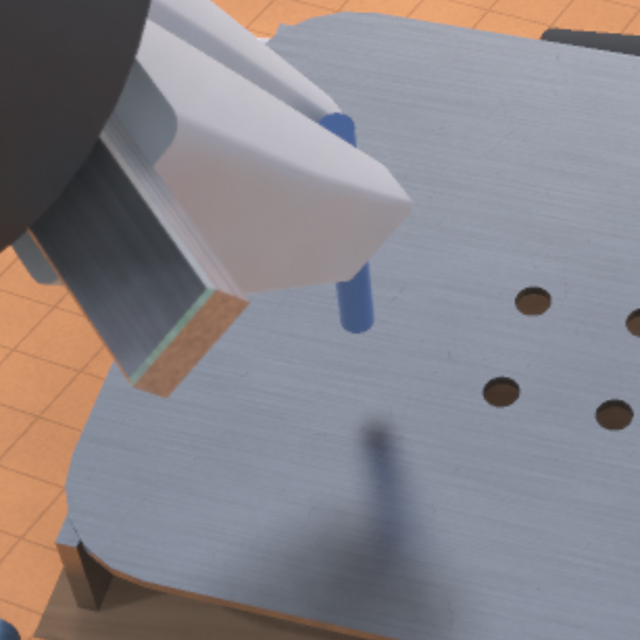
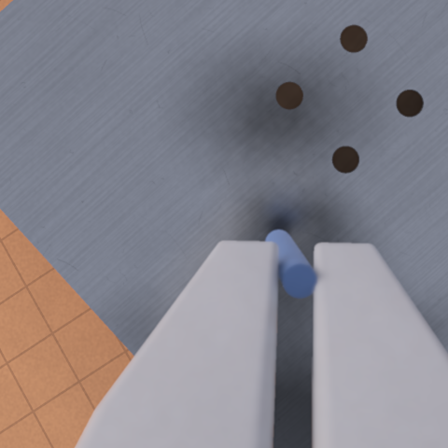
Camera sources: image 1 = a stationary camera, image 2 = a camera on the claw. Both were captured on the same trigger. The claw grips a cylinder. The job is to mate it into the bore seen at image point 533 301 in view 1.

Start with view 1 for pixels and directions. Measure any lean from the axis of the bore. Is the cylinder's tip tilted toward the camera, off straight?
No.

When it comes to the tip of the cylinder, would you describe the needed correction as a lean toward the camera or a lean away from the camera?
Toward

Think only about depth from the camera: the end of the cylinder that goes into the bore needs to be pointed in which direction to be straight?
Toward the camera

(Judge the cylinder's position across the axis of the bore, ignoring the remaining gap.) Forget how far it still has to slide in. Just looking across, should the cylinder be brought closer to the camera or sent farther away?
farther away

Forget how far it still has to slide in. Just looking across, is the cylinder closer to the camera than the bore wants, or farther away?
closer

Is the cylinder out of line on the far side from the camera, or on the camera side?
On the camera side, 9.2 mm.

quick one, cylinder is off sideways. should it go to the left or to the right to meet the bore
to the right

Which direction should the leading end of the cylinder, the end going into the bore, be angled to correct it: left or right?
right
